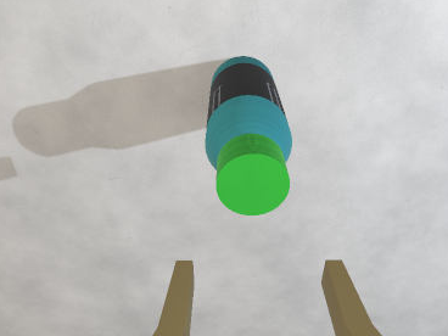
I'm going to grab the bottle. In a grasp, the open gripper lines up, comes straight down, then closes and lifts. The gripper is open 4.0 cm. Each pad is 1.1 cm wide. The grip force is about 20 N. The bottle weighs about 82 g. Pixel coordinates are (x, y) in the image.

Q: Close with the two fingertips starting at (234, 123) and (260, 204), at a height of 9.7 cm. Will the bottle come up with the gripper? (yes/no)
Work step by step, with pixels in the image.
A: Way in: clear.
The fingers overlap it by 1.4 cm from their tips.
Width at the pads: 2.7 cm
Once gripped, the pads press on it head-on.
Weight: about 82 g
Center of mass: (246, 120), 0.1 cm horizontally from the middle of where it's gripped
The pads can hold that.
Answer: yes
